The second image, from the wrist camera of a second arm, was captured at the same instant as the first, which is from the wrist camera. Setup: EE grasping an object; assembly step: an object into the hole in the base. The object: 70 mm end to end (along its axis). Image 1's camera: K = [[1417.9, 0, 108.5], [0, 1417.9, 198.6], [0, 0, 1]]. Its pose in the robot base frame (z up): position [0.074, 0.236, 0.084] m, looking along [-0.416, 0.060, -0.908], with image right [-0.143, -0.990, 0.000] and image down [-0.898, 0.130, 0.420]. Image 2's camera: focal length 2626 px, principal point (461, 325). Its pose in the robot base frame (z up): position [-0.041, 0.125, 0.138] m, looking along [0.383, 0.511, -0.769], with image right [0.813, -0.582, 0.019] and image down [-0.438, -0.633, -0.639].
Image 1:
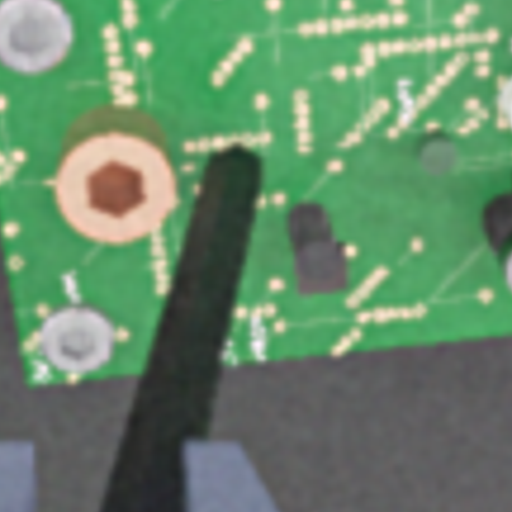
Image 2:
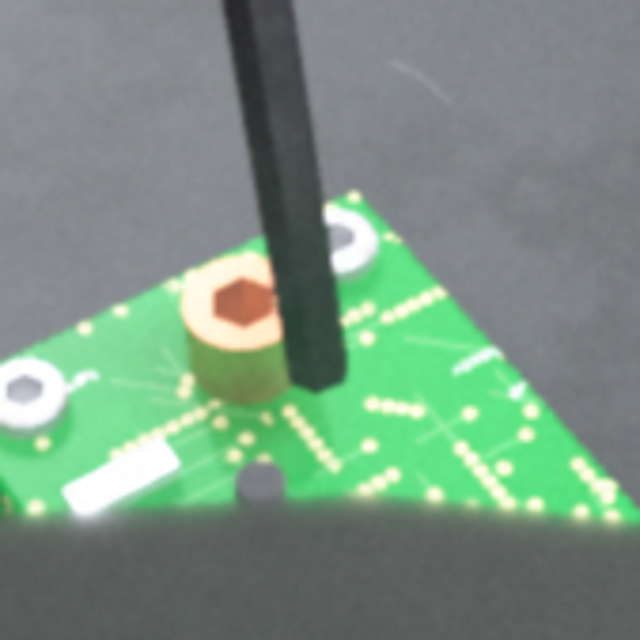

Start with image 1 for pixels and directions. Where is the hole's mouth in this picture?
(115, 189)
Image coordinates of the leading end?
(236, 168)
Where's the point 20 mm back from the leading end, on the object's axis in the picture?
(204, 288)
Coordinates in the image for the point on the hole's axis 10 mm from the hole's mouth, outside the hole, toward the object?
(115, 243)
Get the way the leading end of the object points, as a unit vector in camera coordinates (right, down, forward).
[0.19, -0.43, 0.88]
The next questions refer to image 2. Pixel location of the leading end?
(319, 375)
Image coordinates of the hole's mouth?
(242, 302)
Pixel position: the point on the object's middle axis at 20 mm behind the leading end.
(286, 172)
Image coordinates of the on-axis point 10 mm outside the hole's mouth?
(236, 218)
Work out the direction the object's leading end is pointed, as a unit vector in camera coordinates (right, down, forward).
[0.09, 0.75, 0.66]
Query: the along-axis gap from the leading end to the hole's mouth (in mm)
1
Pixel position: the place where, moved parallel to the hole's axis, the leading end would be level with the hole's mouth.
(320, 379)
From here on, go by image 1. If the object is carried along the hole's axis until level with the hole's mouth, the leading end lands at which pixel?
(235, 165)
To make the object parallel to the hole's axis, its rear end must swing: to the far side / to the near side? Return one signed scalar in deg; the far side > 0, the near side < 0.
0
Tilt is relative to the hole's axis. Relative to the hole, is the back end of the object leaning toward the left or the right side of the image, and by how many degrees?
Toward the left side, 11 degrees
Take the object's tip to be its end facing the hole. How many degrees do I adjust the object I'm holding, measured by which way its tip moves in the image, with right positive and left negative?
-11°
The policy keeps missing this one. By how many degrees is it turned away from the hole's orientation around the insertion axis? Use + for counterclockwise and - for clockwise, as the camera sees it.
-7°
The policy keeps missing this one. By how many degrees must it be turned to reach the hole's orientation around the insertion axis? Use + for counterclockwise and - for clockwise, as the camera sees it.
7°
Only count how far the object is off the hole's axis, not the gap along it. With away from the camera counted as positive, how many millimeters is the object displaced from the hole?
-1 mm
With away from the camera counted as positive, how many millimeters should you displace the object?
1 mm
